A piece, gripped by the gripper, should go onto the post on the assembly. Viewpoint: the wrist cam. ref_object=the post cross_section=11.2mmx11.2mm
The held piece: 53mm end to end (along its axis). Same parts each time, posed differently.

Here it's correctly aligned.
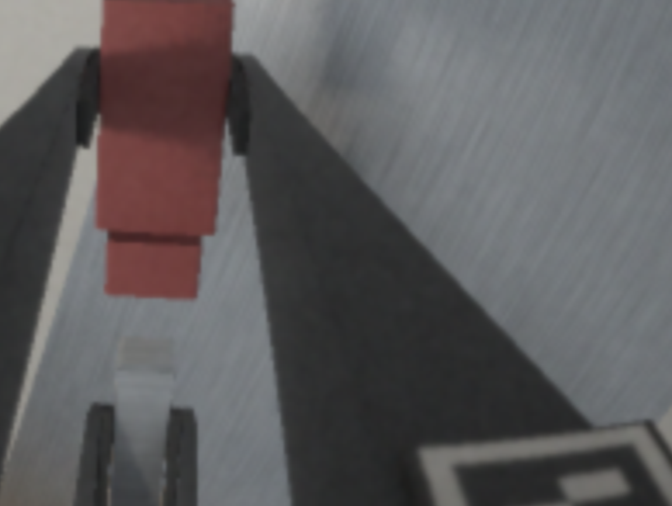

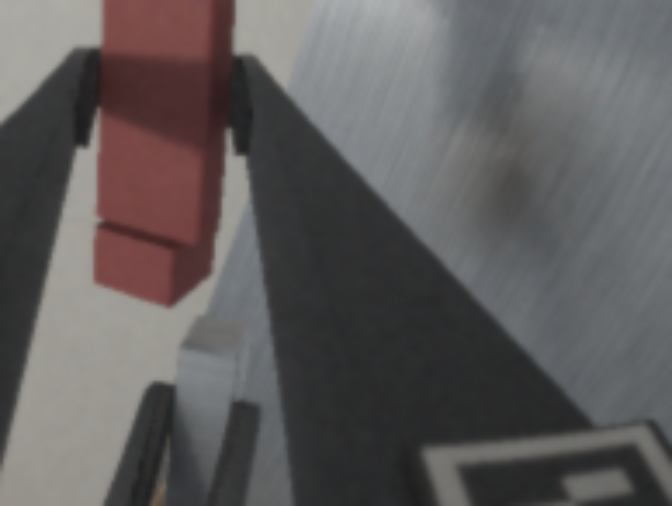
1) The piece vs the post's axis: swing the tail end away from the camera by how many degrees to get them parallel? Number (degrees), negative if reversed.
-3.4

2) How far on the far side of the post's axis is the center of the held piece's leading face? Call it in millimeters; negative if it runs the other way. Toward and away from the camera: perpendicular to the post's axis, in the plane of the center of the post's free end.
3.1

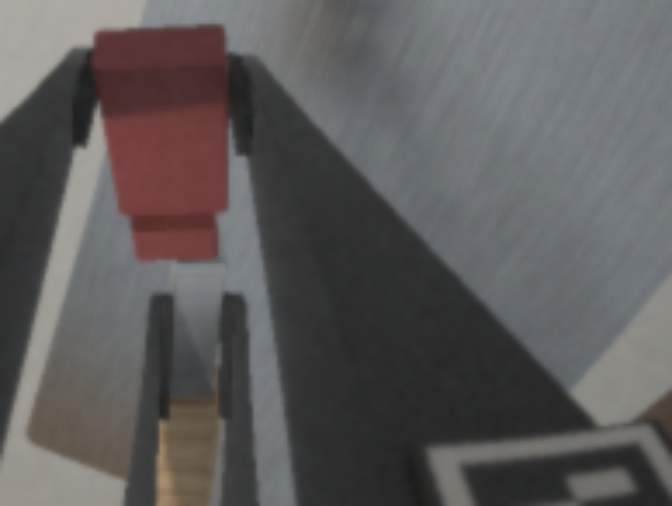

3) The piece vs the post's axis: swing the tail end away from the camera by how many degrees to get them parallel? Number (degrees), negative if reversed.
19.5

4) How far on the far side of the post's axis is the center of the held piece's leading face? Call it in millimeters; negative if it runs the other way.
-6.3

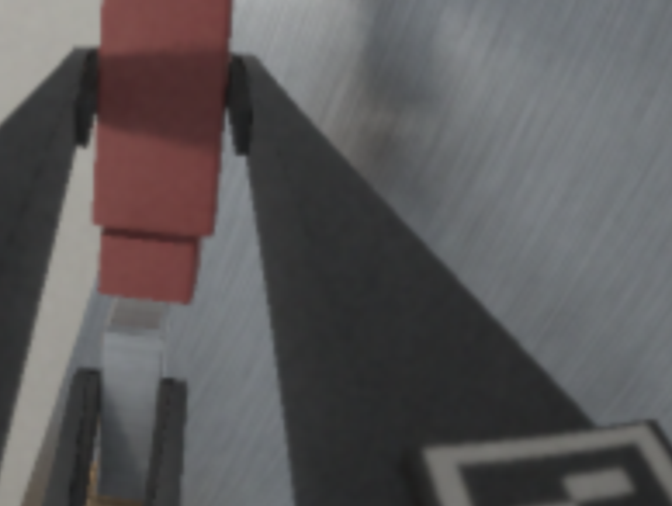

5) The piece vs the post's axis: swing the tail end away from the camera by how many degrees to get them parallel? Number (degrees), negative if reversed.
-6.0

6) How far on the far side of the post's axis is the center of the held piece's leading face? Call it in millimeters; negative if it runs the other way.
-0.7

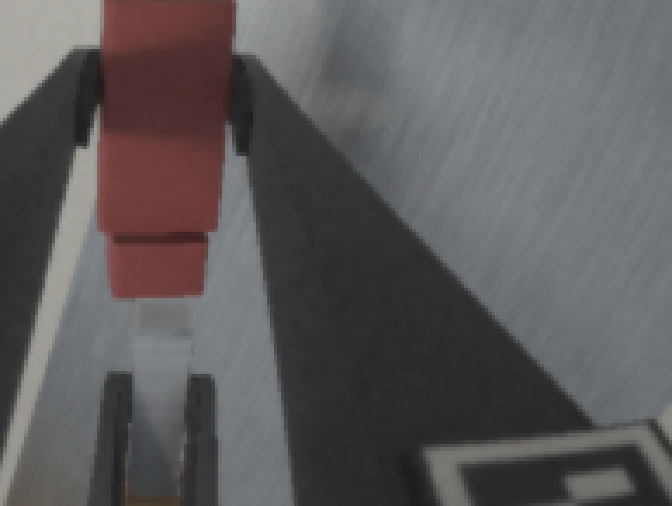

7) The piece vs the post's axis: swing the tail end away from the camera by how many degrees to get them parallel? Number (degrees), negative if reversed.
-0.1

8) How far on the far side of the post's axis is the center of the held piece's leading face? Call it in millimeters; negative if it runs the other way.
-1.2

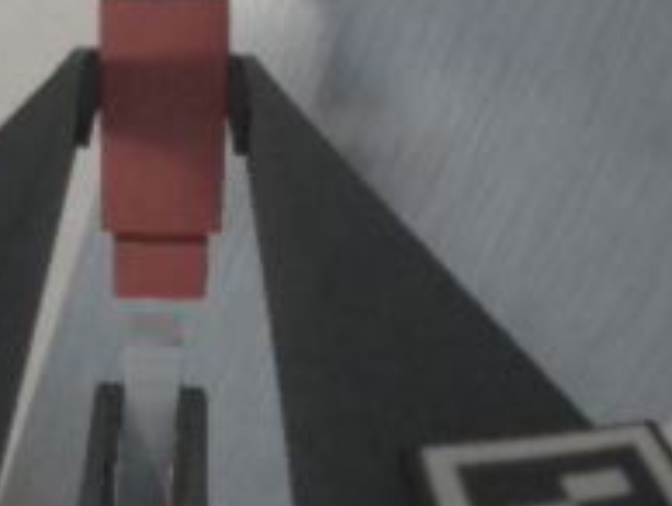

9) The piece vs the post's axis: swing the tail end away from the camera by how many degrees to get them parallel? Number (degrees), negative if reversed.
1.7

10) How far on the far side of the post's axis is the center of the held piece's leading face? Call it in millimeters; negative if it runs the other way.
-1.7

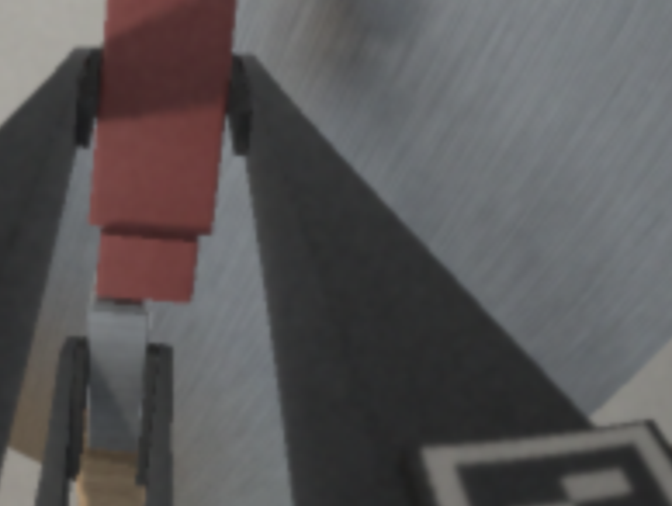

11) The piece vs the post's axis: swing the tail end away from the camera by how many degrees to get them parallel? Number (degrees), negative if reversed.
-19.4

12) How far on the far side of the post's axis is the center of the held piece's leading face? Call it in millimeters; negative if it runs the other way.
-3.8

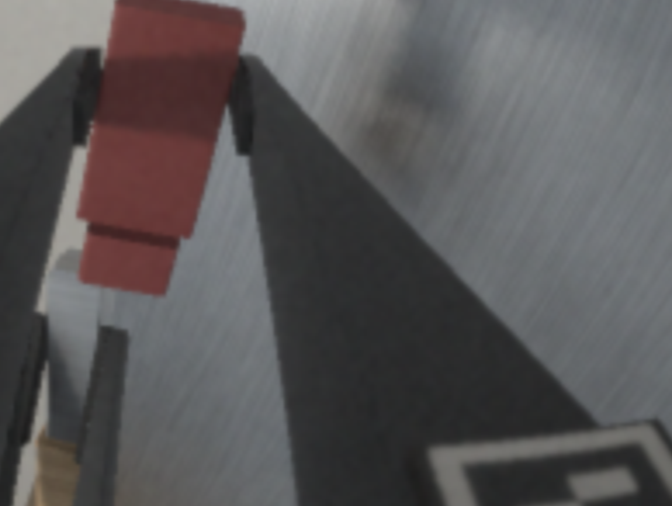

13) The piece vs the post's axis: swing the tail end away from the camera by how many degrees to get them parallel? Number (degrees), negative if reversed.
6.5

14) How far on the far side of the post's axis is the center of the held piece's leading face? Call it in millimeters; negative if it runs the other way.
-7.9
